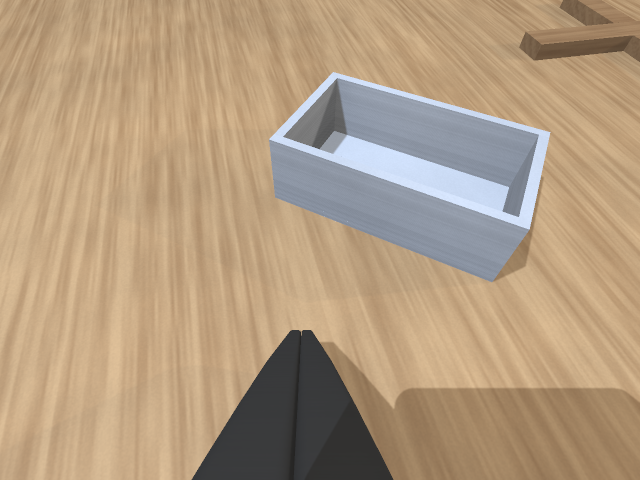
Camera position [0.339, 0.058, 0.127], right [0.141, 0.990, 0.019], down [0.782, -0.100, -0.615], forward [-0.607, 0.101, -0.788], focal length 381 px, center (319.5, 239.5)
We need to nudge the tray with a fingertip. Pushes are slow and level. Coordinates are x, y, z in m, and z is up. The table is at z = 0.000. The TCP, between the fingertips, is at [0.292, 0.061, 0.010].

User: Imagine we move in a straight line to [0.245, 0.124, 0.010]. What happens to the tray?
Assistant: It slides, and turns counterclockwise by about 15° (seen from above).

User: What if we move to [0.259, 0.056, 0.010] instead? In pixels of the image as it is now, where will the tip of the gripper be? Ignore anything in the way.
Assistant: [277, 267]
